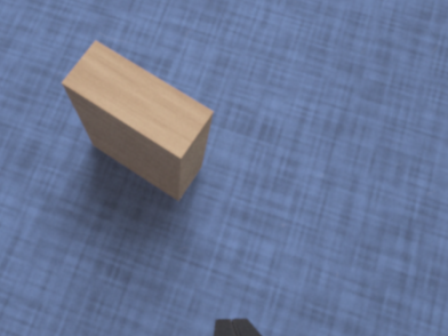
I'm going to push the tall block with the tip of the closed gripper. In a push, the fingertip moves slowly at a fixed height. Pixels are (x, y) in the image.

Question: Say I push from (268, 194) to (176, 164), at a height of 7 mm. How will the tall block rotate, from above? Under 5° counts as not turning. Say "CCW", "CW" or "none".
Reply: none
